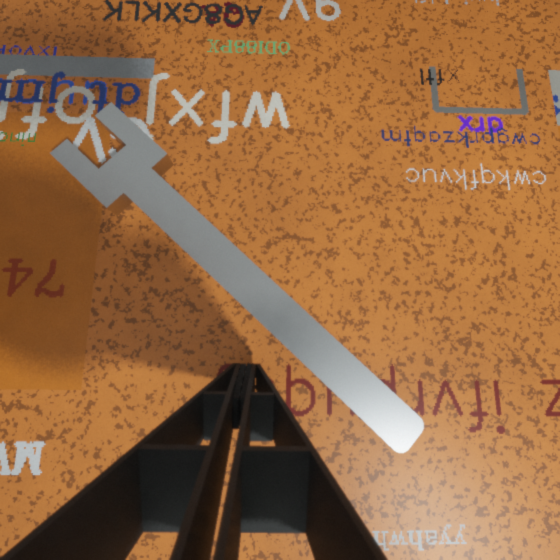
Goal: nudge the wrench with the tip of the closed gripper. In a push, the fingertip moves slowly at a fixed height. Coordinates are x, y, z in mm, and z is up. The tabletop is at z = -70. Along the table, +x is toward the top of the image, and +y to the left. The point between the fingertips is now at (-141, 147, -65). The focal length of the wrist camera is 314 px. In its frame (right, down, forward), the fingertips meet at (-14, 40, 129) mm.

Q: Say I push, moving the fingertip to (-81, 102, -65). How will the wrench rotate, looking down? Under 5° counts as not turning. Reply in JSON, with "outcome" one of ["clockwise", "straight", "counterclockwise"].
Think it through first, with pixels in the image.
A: The push goes from (246, 376) to (350, 236).
In the image, it goes mostly up.
The center of mass is at (221, 260).
The push's line passes right of the center of mass.
Pushing up, right of the center of mass, turns it counterclockwise.
Answer: {"outcome": "counterclockwise"}
